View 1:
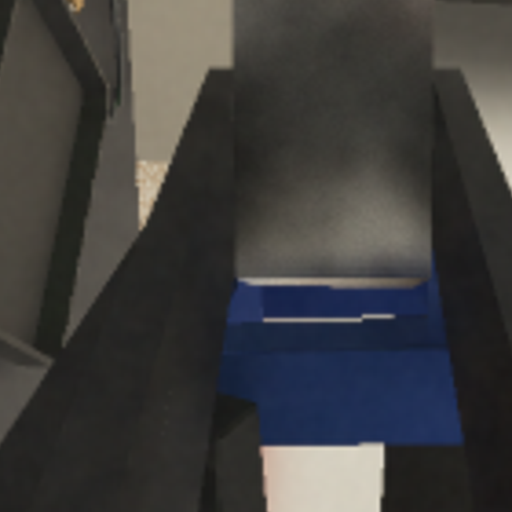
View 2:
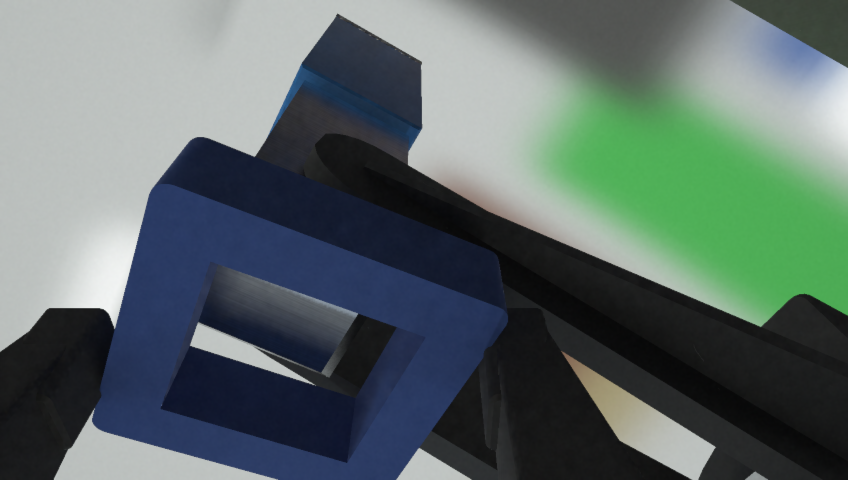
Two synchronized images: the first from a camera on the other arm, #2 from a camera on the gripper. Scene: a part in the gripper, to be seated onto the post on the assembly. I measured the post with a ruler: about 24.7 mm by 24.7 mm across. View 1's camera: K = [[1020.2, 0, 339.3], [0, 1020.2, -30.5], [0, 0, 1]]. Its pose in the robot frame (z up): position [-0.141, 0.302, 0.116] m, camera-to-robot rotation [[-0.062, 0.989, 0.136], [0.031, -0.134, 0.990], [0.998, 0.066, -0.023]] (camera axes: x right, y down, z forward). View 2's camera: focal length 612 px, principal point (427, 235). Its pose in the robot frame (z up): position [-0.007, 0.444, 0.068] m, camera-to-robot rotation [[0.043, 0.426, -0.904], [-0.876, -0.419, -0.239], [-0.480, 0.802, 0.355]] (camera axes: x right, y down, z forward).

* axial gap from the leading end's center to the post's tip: 2.1 mm
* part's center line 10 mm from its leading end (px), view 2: (289, 364)
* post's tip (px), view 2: (285, 296)
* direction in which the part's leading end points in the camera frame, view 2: [0.00, -0.54, 0.84]

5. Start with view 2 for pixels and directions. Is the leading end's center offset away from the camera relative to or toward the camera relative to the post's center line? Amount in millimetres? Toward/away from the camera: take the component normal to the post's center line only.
away, 0.4 mm
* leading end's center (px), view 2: (303, 312)
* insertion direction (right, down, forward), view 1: [0.00, -0.99, -0.13]
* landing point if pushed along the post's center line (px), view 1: (333, 262)

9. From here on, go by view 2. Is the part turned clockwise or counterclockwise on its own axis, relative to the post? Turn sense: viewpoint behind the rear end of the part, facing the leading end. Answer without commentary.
counterclockwise

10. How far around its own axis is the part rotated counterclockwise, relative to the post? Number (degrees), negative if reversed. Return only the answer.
4
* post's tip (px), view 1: (335, 253)

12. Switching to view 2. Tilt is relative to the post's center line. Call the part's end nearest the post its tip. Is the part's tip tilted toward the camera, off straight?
Yes.

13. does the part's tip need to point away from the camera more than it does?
yes
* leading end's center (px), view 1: (333, 277)
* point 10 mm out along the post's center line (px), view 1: (335, 321)
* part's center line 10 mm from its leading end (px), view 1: (339, 347)

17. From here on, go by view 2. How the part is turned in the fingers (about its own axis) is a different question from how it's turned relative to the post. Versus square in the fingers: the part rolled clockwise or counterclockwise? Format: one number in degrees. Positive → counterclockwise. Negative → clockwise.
-25
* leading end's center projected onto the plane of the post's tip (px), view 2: (305, 304)
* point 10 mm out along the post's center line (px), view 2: (270, 340)
